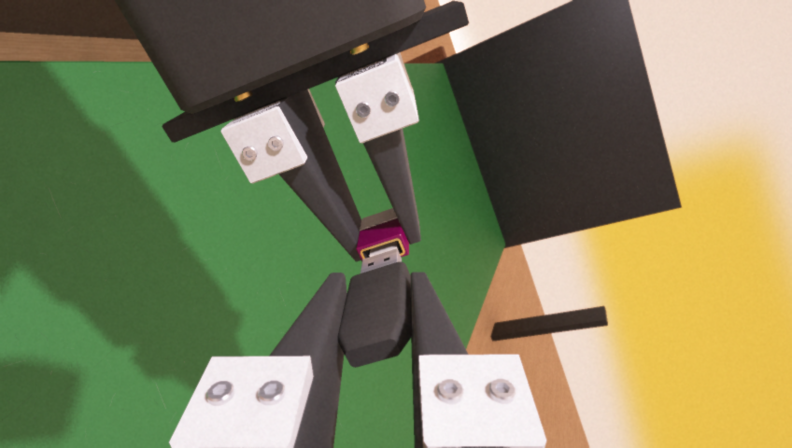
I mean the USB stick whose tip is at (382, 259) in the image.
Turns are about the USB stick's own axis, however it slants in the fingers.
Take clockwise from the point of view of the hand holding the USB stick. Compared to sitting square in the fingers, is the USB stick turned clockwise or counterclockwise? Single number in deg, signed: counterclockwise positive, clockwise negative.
19
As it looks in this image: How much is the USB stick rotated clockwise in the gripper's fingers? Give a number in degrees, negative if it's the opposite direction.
-19
